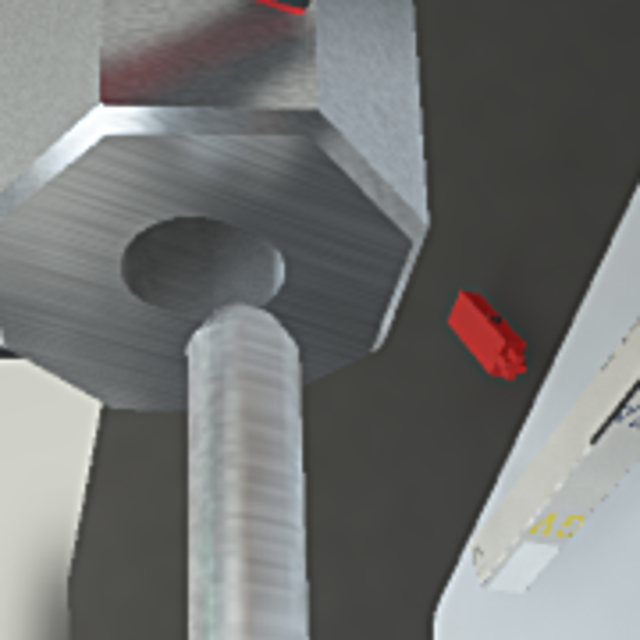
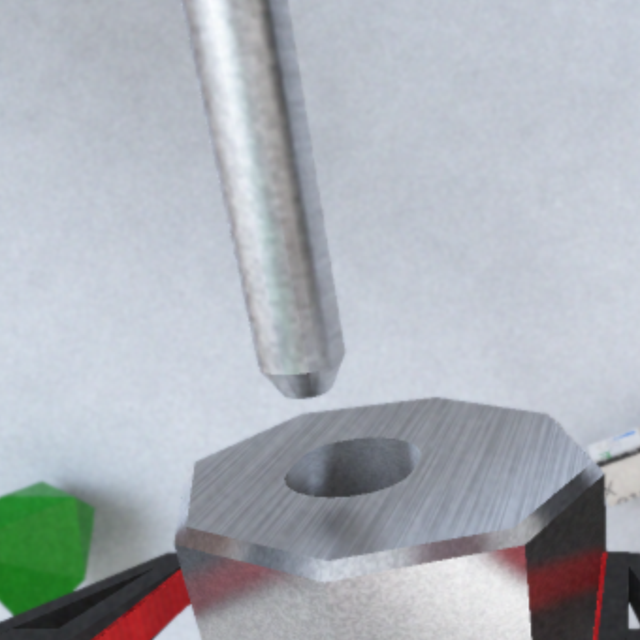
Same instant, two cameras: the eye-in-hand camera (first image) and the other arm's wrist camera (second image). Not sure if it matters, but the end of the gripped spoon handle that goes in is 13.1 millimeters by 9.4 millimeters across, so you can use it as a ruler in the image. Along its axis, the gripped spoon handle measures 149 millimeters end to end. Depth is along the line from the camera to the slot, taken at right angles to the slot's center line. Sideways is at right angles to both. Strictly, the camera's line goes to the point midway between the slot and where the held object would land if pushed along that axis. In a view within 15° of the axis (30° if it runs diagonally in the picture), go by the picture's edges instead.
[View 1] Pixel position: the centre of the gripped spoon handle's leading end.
(242, 322)
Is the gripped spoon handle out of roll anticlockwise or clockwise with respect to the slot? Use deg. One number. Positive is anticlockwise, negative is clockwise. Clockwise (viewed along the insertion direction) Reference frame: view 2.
0
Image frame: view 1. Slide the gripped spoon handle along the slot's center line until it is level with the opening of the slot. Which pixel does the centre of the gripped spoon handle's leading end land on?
(241, 248)
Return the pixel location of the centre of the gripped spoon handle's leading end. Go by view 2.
(308, 389)
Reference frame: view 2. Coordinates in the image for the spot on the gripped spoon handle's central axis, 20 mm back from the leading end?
(279, 230)
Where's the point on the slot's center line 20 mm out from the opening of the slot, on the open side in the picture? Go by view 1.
(203, 420)
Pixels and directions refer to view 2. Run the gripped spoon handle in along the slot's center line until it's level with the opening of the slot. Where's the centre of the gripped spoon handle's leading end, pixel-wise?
(321, 458)
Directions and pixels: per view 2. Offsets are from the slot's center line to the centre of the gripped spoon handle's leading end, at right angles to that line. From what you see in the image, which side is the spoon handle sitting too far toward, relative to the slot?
The left
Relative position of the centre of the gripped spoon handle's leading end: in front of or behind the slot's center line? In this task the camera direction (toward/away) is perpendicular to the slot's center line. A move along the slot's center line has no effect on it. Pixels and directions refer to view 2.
Behind
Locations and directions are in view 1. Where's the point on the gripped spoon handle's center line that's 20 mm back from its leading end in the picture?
(245, 481)
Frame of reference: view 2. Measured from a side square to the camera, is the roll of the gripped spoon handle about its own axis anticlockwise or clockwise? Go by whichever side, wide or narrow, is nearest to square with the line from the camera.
Clockwise
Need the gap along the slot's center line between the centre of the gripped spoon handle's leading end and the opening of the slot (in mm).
10
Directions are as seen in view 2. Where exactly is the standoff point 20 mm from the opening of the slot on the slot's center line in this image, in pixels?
(330, 317)
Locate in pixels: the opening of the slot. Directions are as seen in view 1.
(202, 272)
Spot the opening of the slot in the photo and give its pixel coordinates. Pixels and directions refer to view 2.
(354, 465)
